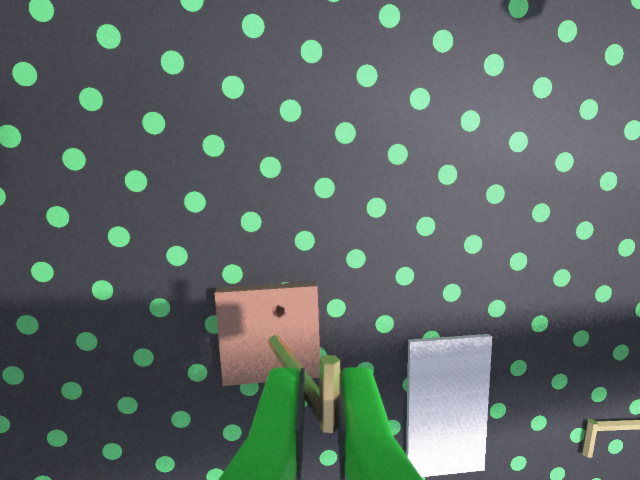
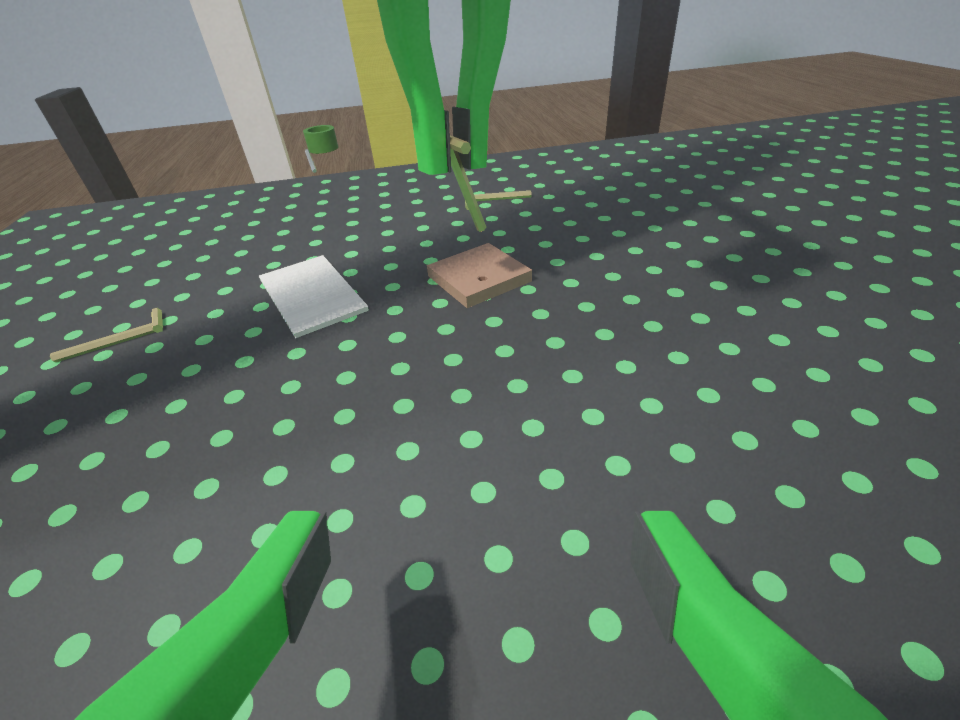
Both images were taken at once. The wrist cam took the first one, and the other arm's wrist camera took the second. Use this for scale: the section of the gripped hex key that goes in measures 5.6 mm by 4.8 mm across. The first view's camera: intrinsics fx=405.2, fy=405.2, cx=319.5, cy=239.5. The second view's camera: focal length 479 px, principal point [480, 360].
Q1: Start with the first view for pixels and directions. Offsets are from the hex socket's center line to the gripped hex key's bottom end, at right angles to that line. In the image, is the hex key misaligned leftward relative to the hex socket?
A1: Yes
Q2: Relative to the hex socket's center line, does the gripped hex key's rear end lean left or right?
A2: Right
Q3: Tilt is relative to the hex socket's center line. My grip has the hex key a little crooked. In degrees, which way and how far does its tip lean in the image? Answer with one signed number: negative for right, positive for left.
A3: 17°
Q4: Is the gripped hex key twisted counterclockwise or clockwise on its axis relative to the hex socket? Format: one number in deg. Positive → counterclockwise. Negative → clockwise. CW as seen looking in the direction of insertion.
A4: -2
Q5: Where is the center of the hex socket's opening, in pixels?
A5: [278, 311]
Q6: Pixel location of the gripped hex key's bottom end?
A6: [274, 340]
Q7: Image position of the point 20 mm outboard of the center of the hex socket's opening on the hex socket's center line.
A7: [278, 328]
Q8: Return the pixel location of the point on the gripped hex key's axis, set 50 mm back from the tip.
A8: [325, 413]
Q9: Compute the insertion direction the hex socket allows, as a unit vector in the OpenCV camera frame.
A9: [-0.11, -0.19, 0.98]
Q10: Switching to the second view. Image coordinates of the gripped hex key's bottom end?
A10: [481, 229]
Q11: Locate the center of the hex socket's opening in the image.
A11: [482, 277]
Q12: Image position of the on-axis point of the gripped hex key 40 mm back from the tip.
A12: [456, 163]
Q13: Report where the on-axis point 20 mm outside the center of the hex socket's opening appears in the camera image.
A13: [480, 247]
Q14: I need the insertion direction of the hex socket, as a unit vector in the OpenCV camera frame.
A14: [0.06, 0.76, 0.64]
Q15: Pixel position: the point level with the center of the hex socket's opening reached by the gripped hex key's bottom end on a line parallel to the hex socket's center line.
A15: [484, 276]
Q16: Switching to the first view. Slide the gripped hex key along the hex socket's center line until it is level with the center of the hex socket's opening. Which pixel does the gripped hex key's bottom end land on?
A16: [274, 312]
